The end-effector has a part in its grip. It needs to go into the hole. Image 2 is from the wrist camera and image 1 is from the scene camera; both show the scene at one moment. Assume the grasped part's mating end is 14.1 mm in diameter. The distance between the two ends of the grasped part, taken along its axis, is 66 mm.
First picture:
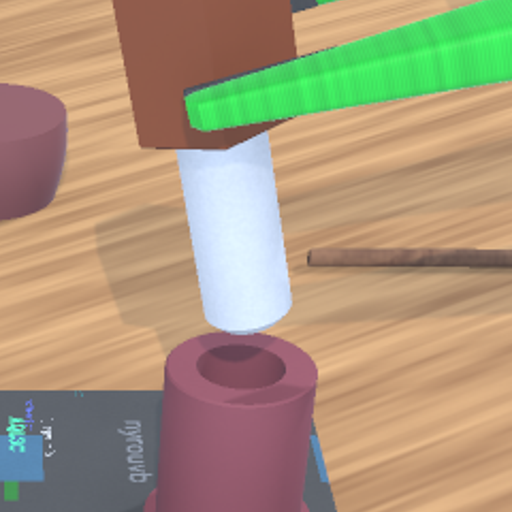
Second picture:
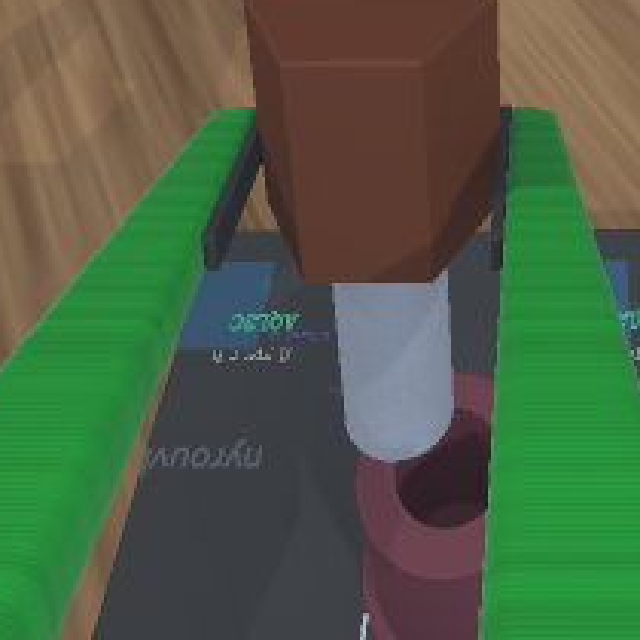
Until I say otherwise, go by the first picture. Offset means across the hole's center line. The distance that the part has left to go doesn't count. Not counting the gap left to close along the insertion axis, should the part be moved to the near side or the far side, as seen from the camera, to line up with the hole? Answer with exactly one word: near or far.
far

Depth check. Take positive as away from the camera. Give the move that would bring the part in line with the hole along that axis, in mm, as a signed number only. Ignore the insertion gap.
+6

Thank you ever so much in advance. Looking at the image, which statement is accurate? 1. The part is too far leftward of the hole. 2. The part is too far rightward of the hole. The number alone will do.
2

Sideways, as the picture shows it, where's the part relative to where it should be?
Too far right

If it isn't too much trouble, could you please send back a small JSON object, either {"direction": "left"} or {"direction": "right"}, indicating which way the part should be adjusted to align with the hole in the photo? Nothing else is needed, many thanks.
{"direction": "left"}

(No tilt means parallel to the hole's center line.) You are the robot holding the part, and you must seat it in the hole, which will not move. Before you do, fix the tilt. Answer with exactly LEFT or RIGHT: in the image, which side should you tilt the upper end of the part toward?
RIGHT

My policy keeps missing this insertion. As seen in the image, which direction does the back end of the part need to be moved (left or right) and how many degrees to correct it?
Right, 12.4 degrees

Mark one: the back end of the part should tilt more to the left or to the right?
right
